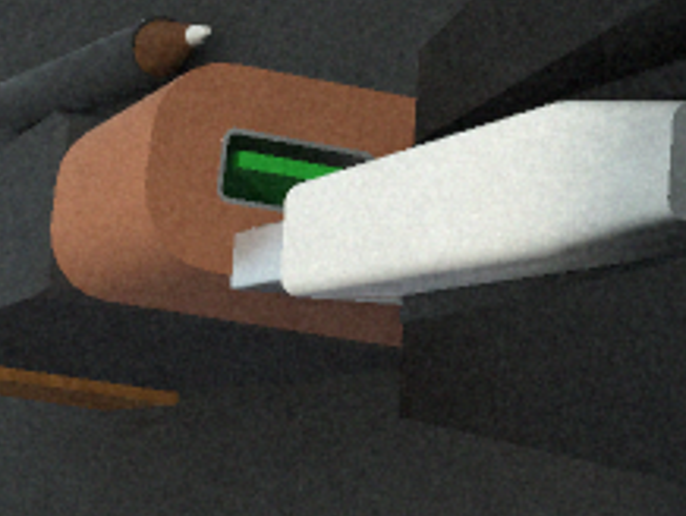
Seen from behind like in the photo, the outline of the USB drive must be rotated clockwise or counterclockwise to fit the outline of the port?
clockwise
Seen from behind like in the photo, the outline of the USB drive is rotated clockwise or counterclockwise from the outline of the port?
counterclockwise
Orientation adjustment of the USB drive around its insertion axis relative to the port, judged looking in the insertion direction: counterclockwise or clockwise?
clockwise
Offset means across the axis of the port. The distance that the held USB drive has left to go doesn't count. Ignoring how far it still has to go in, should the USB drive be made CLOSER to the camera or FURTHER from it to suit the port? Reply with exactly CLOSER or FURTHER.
FURTHER
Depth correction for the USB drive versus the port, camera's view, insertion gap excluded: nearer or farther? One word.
farther
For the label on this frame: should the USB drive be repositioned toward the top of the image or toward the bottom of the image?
Top
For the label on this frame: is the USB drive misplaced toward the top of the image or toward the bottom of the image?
Bottom
